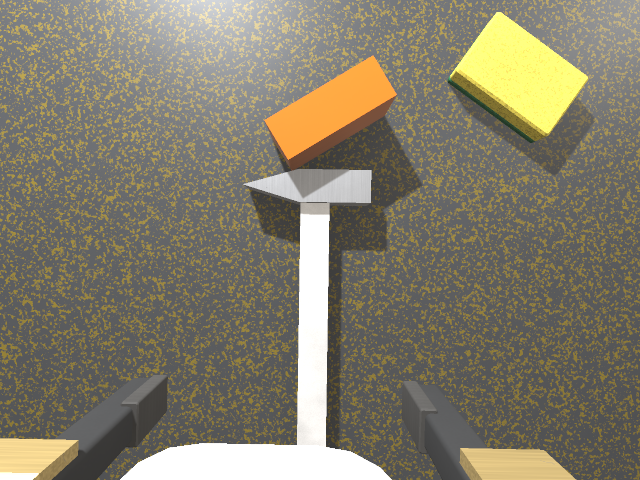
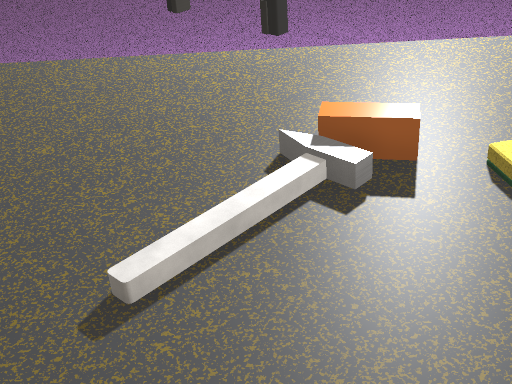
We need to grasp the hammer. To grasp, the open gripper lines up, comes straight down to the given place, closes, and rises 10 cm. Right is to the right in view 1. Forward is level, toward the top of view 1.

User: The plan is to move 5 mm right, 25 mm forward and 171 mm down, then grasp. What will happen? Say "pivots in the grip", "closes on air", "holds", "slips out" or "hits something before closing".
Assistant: pivots in the grip
